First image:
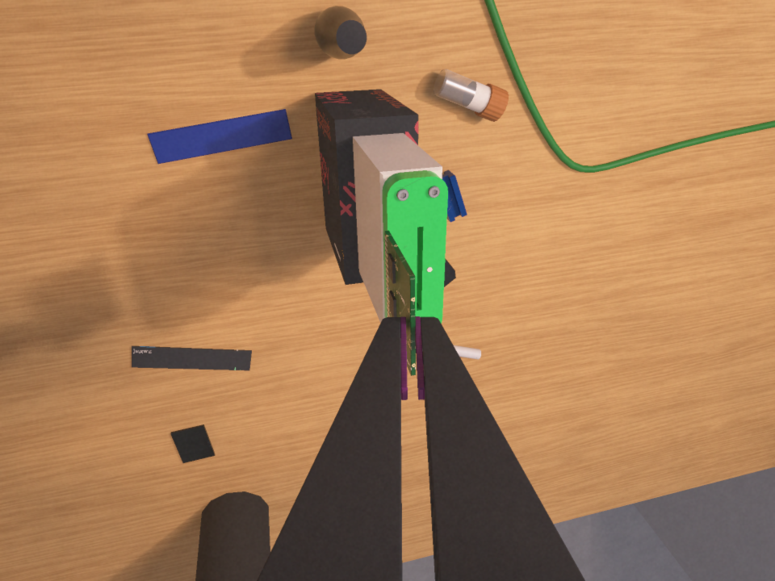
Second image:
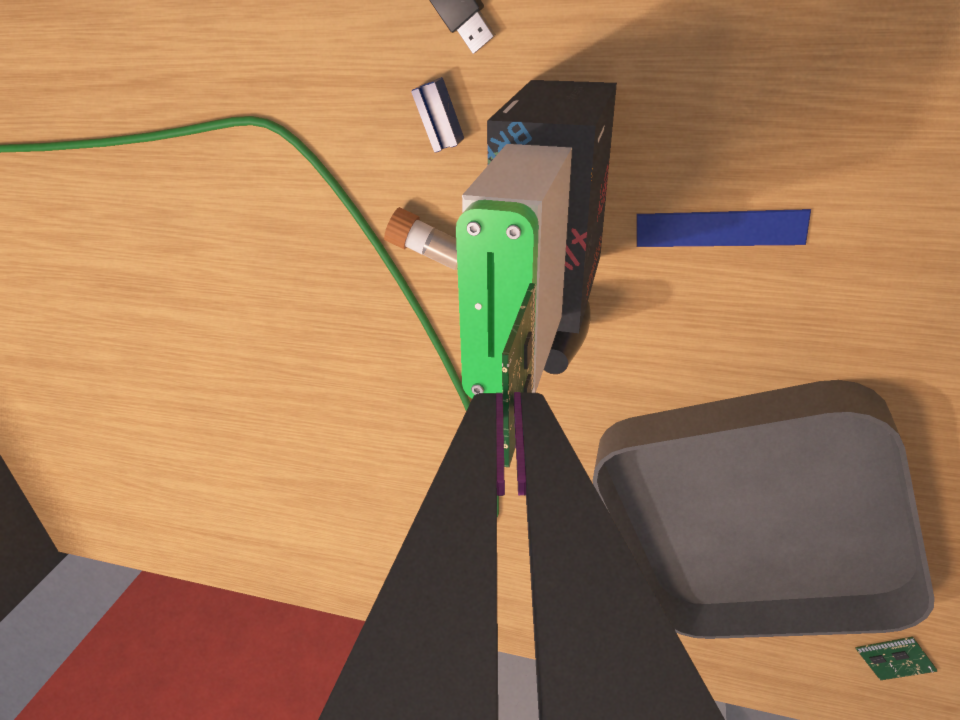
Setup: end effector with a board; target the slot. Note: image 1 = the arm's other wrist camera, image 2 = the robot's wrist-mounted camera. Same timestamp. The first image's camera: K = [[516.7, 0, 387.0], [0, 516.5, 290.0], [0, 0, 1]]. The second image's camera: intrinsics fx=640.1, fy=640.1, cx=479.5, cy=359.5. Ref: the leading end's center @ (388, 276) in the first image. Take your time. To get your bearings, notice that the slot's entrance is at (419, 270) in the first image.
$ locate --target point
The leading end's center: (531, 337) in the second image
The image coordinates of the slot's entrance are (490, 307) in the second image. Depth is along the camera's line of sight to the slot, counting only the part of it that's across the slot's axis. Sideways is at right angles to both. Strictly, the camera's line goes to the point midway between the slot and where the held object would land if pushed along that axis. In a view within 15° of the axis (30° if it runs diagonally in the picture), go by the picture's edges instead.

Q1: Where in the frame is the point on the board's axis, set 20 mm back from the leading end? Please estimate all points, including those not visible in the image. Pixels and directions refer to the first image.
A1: (400, 303)
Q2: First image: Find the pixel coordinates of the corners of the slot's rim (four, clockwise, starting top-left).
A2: (417, 227), (423, 226), (421, 310), (416, 310)
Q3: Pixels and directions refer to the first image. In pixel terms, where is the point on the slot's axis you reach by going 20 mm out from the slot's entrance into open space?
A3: (435, 296)
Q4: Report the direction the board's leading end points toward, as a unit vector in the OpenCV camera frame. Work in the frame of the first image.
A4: [-0.21, -0.47, 0.86]
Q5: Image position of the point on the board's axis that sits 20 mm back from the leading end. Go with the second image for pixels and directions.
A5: (518, 377)
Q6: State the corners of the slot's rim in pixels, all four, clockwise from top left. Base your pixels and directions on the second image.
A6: (486, 251), (494, 252), (494, 357), (488, 356)
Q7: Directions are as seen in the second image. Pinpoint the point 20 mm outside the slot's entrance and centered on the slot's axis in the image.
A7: (472, 341)
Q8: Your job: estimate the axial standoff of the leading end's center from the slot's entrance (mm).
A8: 8.1
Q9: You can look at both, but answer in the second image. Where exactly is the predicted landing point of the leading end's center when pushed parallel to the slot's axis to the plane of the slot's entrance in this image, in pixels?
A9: (537, 323)
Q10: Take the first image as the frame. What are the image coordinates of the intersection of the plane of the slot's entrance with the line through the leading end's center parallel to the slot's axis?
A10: (383, 266)
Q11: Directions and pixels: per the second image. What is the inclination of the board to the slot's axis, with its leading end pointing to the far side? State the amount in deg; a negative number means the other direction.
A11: -1
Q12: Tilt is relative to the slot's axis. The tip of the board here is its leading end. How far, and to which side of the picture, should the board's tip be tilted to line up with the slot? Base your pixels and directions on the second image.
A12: 2° to the right
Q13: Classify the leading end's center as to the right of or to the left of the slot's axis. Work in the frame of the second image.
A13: Right
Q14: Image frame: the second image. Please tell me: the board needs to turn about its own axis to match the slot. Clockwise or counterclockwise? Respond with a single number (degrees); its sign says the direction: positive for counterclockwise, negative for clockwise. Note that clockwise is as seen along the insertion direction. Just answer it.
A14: -1
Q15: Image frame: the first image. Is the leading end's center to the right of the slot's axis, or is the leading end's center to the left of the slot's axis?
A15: Left
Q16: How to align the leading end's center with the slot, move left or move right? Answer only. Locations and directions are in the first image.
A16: Right
